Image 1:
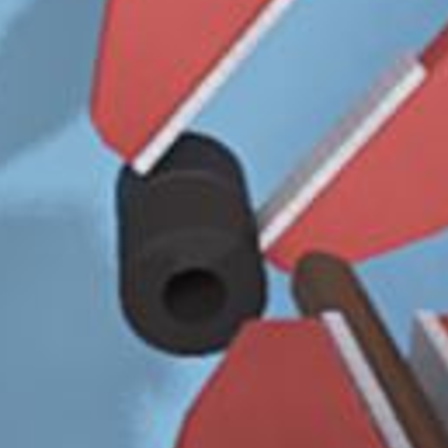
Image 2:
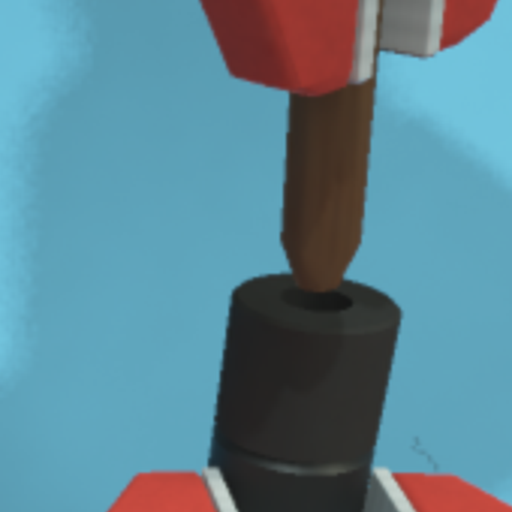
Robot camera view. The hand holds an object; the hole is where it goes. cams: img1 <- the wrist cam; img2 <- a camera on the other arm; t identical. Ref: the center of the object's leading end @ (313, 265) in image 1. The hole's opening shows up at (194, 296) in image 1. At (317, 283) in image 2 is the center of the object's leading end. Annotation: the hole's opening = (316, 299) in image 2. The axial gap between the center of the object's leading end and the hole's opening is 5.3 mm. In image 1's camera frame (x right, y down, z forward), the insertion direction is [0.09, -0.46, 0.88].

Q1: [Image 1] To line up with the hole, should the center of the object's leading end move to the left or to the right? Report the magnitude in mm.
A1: Left, 10.7 mm
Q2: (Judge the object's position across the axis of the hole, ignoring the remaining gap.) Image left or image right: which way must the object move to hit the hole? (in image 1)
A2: Image left
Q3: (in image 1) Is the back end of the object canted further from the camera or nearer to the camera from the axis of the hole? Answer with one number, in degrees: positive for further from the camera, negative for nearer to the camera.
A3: 2
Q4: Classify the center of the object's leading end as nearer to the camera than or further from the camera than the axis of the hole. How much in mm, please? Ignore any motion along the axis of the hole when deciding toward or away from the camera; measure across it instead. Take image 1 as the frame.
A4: Nearer, 3.8 mm
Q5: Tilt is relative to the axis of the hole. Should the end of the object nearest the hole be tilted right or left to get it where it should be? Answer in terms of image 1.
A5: right
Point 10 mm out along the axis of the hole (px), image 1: (201, 351)
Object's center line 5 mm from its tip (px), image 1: (327, 293)
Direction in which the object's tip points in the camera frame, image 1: [-0.03, -0.48, 0.88]
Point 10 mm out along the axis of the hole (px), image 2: (335, 181)
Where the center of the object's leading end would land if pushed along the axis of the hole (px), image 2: (306, 348)
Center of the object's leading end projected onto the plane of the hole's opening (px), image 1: (305, 237)
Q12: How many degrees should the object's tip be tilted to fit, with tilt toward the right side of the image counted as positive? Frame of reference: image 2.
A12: -5°
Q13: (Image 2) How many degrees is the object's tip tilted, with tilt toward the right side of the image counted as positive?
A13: 5°
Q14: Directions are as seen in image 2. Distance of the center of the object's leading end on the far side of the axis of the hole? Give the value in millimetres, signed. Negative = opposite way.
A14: -11.4
